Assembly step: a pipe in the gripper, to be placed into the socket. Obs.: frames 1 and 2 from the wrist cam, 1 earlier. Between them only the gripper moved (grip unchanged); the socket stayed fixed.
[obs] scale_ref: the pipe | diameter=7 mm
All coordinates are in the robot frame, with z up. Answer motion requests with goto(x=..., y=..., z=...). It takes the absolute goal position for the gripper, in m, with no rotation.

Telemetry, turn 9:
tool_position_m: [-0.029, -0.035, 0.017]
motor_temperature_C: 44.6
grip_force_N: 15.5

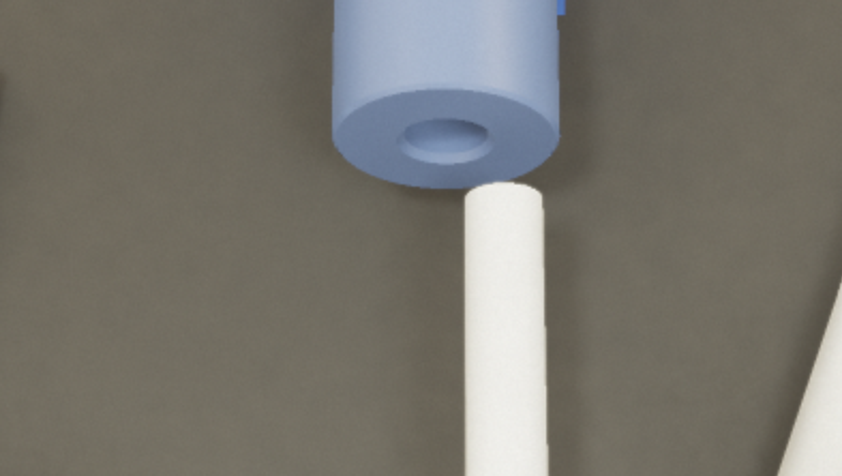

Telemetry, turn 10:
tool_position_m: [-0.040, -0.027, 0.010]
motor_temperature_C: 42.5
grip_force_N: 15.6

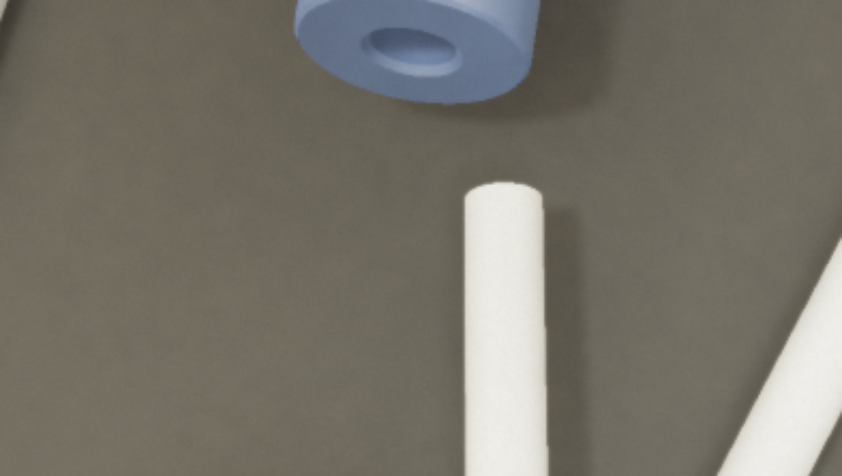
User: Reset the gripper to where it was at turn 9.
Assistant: goto(x=-0.029, y=-0.035, z=0.017)
